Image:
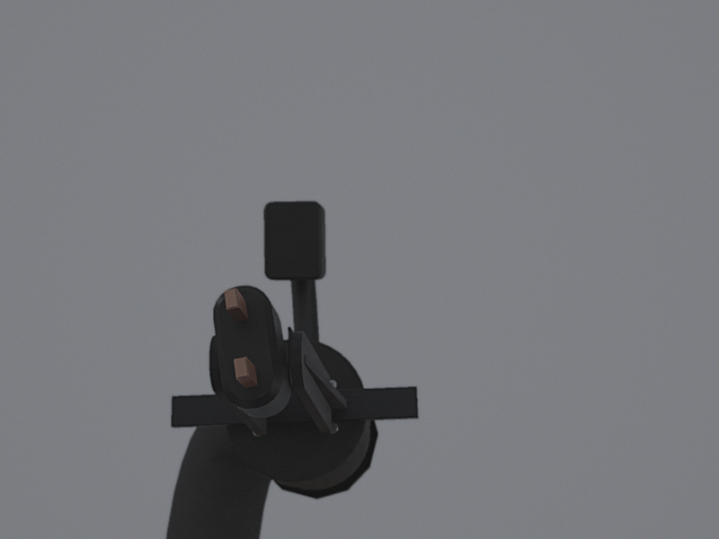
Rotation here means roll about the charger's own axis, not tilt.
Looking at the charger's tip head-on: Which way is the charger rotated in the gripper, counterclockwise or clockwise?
Counterclockwise
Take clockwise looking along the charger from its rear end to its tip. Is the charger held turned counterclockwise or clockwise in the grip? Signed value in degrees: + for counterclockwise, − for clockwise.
-8
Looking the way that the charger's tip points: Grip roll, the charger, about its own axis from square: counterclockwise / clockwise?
Clockwise
